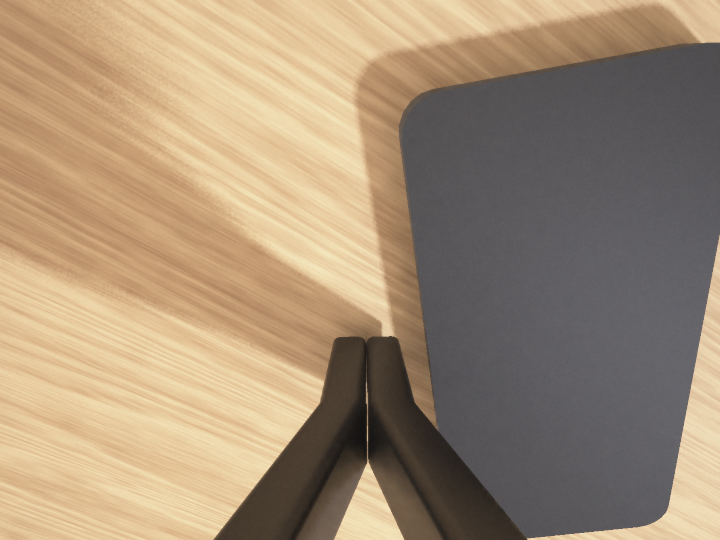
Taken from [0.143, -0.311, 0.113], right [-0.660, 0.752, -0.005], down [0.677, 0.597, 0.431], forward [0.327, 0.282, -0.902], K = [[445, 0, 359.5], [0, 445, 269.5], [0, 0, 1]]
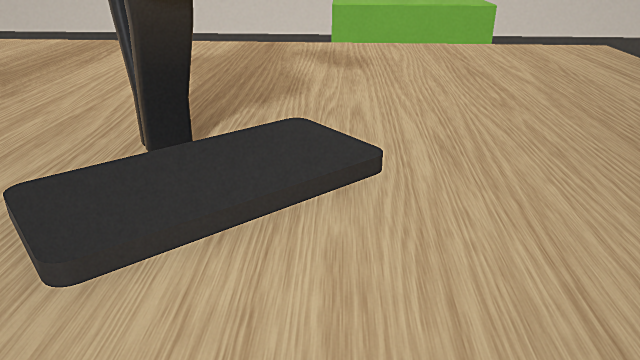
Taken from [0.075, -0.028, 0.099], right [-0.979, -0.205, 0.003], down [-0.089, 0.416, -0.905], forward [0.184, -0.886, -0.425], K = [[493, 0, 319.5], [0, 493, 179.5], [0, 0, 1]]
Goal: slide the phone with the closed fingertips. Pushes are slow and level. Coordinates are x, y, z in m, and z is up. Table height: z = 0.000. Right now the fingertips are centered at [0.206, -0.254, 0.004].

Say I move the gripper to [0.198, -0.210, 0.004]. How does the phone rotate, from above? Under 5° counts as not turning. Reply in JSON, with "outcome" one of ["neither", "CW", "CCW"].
{"outcome": "CCW"}
